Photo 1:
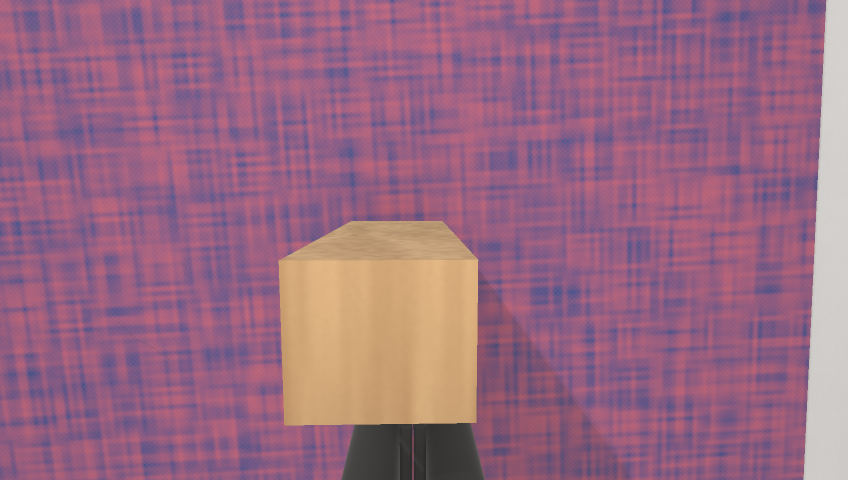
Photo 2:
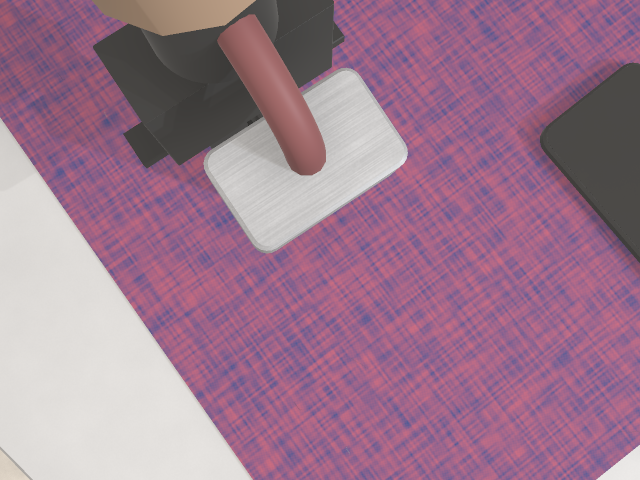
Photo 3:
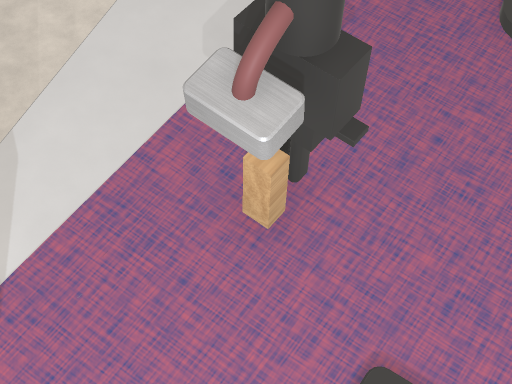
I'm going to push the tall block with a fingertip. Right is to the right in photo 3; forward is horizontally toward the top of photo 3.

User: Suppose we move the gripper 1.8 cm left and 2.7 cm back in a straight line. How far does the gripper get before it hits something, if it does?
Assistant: About 1.5 cm
